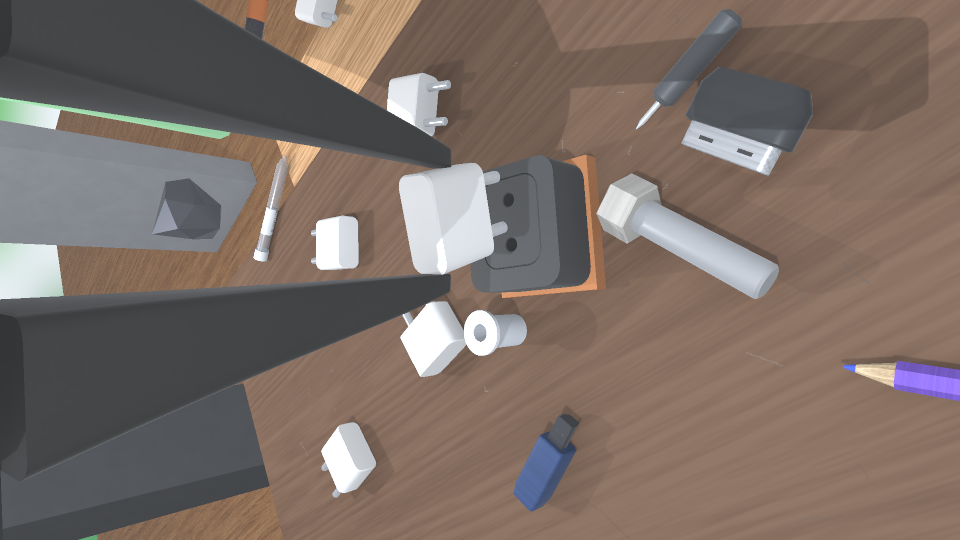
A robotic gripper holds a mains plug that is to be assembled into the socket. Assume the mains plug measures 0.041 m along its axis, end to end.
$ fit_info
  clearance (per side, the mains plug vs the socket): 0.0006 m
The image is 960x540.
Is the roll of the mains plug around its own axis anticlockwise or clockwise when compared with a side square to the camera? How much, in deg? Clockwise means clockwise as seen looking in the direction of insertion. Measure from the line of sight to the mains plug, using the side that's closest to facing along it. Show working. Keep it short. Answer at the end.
Across its tip, its midline runs from (495, 170) to (504, 232)
Square to the camera, that would run from (491, 171) to (508, 231)
So it's rolled about 11° clockwise
Final answer: clockwise, 11 degrees

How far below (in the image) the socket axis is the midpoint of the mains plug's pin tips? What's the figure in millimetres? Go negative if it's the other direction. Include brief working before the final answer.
Tip at (500, 201), socket at (509, 222)
Gap along the axis ≈ 21.5 mm
Pushed straight in, it lands at (534, 207)
Its miss has a component of 17.9 px toward the top of the picture
Scale that way ≈ 2.45 px/mm
Offset = 17.9 / 2.45 = 7.3 mm
Final answer: -7.3

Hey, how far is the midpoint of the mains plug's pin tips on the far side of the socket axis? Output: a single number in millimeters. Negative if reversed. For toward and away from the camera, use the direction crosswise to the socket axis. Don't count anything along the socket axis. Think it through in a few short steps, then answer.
Tip at (500, 201), socket at (509, 222)
Gap along the axis ≈ 21.5 mm
Pushed straight in, it lands at (534, 207)
Its miss has a component of 22.5 px nearer to the camera
Scale that way ≈ 1.91 px/mm
Offset = 22.5 / 1.91 = 11.8 mm
Final answer: -11.8

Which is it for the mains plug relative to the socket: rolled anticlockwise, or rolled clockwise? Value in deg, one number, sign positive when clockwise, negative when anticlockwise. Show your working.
Across its tip, its midline runs from (495, 170) to (504, 232)
Matched to the socket, that would run from (492, 171) to (508, 231)
So it's rolled about 8° clockwise
Final answer: 8

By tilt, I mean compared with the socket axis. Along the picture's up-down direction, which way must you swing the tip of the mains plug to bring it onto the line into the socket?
Downward

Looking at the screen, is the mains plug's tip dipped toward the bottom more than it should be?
No

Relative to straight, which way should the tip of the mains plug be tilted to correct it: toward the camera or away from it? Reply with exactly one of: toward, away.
toward

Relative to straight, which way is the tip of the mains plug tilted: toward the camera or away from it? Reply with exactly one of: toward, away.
away
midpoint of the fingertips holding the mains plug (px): (442, 221)
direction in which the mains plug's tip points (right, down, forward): [0.64, -0.28, 0.72]
